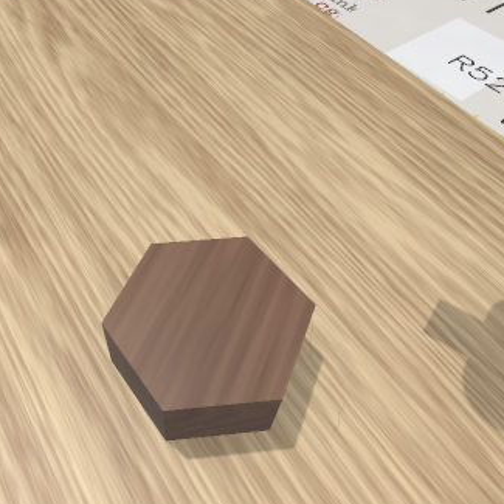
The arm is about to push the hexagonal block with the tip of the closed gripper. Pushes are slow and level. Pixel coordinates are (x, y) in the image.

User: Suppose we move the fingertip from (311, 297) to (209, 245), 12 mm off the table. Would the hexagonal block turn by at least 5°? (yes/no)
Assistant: yes
